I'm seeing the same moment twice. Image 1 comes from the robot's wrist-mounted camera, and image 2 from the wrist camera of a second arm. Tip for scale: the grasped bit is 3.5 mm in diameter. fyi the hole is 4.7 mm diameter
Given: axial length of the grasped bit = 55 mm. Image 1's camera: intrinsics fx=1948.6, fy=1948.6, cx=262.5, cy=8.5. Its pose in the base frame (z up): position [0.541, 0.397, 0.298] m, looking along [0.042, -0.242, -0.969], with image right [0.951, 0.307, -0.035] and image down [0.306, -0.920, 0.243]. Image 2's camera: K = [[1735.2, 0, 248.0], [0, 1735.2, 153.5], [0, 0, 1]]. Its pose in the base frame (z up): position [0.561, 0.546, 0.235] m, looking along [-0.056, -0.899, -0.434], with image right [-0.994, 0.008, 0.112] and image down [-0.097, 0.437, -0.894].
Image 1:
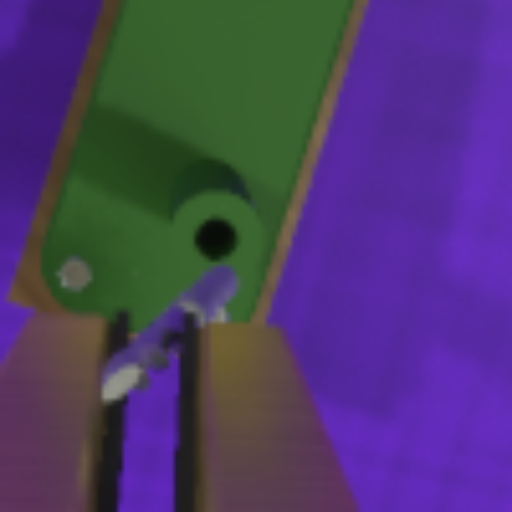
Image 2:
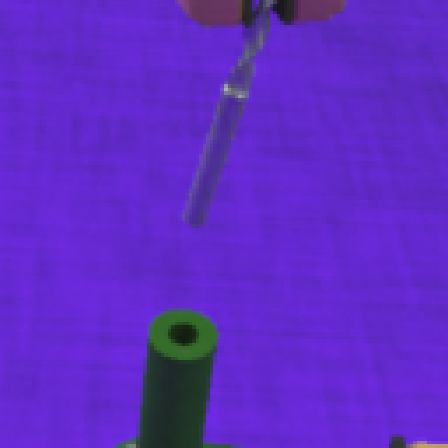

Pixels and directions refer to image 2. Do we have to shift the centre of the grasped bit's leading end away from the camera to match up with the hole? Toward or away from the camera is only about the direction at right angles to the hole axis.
No
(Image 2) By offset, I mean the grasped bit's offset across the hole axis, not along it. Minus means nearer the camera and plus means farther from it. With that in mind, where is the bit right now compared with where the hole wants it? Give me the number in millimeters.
+2 mm
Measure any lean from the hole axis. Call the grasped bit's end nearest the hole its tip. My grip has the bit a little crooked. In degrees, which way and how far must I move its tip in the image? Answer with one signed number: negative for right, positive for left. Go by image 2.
-8.4°
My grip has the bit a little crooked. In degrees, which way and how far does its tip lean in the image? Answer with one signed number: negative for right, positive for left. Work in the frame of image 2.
8.4°
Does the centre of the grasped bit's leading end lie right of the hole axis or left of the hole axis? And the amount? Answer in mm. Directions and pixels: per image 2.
1 mm left
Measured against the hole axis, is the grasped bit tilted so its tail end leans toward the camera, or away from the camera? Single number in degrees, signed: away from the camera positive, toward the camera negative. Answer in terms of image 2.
+2.8
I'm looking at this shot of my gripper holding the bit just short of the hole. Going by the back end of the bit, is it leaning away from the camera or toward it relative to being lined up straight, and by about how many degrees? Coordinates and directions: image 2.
Away from the camera, 2.8°
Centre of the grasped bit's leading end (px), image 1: (221, 281)
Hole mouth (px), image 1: (216, 239)
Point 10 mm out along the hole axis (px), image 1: (218, 250)
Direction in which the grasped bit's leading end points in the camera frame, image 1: [0.11, 0.01, 0.99]
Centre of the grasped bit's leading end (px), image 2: (193, 220)
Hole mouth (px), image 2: (183, 334)
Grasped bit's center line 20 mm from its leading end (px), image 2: (228, 114)
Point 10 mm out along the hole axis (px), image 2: (189, 288)
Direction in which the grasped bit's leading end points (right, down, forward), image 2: [-0.26, 0.75, 0.60]
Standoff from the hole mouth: 22 mm
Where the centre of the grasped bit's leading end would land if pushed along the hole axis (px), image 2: (180, 326)
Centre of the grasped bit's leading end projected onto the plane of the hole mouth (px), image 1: (216, 254)
